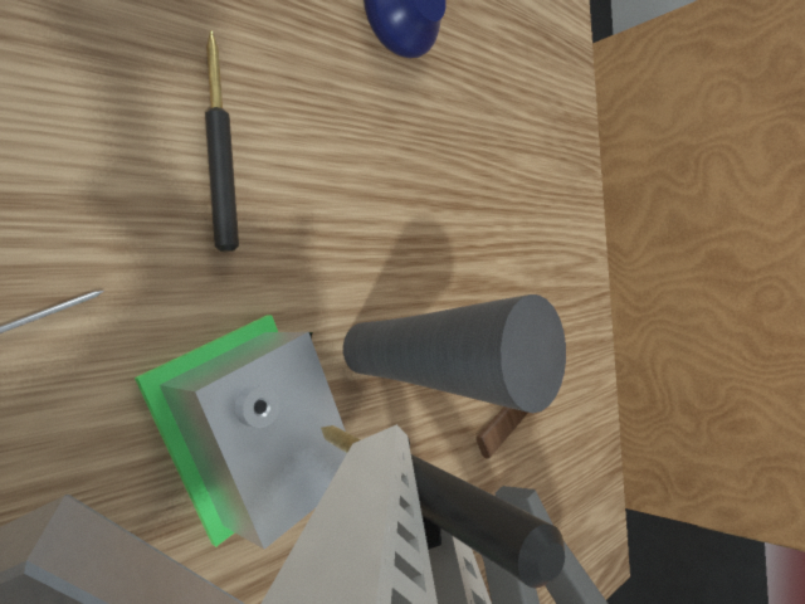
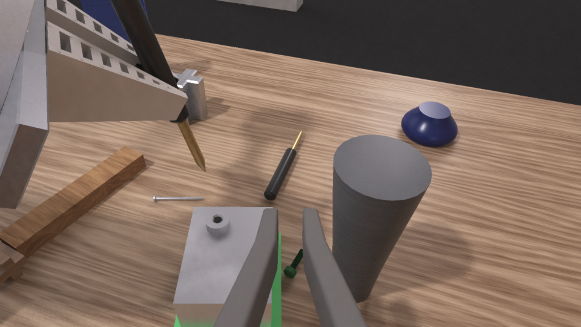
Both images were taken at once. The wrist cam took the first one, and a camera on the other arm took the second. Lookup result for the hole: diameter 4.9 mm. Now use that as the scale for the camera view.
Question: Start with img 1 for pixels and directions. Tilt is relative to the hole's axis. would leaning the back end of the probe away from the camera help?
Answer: yes
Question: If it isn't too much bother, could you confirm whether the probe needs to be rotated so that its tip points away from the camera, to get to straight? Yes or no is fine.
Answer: No
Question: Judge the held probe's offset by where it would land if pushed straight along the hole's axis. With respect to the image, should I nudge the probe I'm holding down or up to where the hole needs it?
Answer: up
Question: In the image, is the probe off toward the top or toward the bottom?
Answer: Bottom
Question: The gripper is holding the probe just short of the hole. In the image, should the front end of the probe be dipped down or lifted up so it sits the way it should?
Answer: down
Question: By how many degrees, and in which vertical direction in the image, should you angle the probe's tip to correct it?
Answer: 7.4° down
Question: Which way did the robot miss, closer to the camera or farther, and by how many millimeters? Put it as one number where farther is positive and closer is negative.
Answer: -1.2 mm
